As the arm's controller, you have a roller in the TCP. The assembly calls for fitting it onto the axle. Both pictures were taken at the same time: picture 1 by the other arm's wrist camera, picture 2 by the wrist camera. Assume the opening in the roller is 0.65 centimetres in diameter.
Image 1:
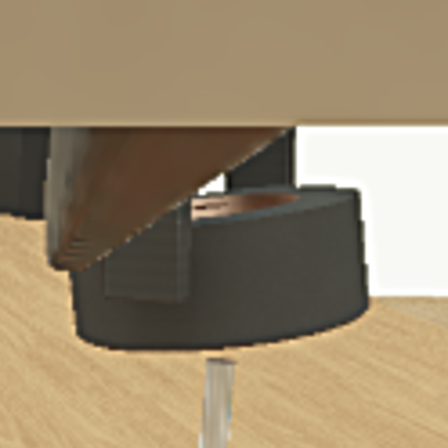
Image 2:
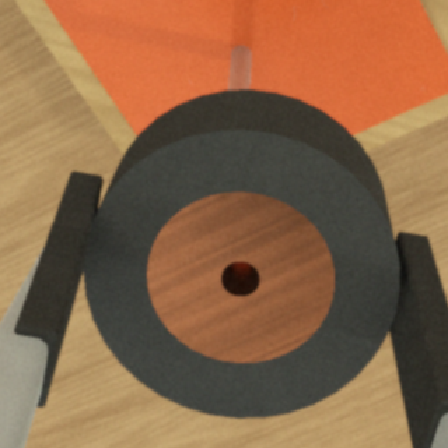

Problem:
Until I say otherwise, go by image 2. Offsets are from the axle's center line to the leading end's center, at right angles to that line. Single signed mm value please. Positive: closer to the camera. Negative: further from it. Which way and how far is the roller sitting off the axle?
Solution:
1

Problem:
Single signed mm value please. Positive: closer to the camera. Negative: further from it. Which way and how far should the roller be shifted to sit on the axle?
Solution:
-1

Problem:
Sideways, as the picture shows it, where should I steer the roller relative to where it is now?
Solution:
Further left

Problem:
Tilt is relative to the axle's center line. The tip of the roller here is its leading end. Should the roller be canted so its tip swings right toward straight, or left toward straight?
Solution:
Left

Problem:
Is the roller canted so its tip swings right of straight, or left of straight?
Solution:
Right

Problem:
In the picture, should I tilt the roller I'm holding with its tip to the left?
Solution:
Yes

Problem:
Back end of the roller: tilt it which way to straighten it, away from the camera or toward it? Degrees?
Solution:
Away from the camera, 11°

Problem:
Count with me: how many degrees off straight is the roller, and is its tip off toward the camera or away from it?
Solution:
11 degrees, away from the camera.

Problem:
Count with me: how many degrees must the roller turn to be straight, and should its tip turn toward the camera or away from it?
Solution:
11 degrees, toward the camera.
